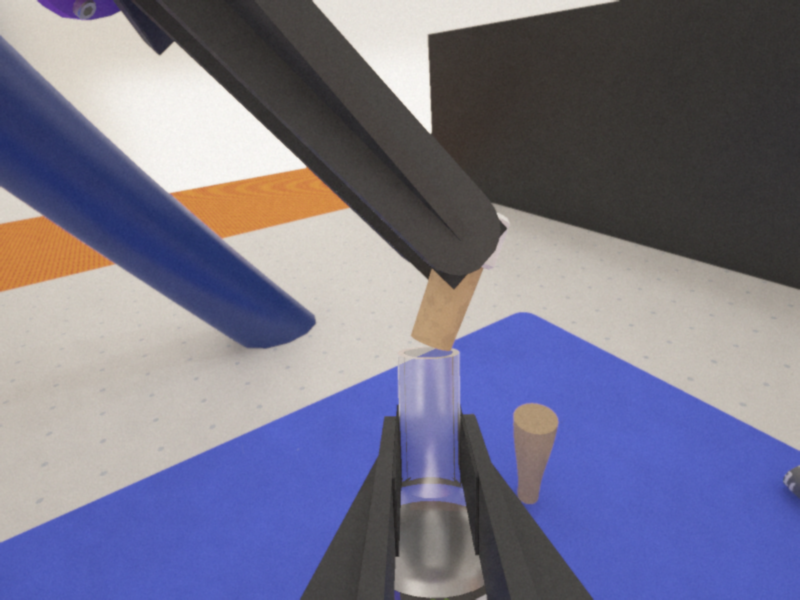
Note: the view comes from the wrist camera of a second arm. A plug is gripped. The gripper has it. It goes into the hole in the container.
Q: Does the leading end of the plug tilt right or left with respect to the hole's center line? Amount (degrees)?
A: left, 21°
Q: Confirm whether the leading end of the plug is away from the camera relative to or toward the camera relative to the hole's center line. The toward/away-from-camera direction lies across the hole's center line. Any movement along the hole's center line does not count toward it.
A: toward
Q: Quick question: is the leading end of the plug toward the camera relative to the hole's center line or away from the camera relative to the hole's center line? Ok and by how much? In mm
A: toward, 2 mm
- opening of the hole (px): (428,352)
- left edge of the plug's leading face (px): (410,335)
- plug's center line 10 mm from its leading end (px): (443,307)
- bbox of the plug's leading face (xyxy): [410, 334, 450, 350]
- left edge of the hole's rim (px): (403,352)
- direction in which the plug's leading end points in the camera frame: [-0.33, 0.94, 0.12]
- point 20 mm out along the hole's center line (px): (426,278)
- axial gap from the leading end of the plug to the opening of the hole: 3 mm
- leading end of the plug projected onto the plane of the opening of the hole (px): (431,353)
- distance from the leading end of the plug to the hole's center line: 2 mm
